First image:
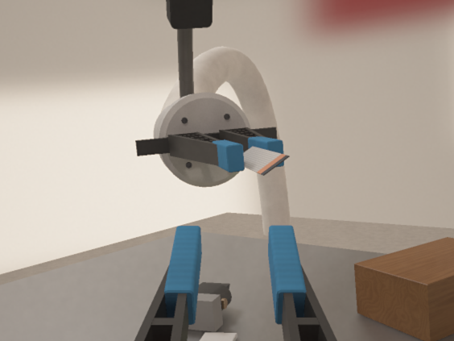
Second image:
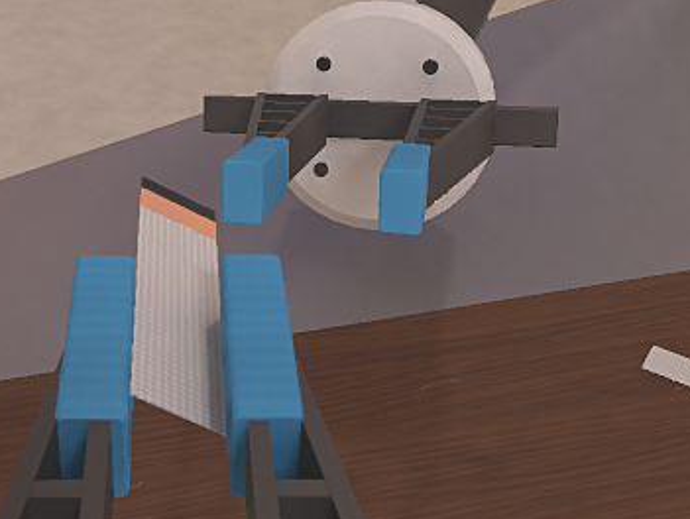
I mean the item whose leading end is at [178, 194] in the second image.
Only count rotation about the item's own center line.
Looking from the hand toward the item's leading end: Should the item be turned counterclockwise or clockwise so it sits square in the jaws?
Counterclockwise
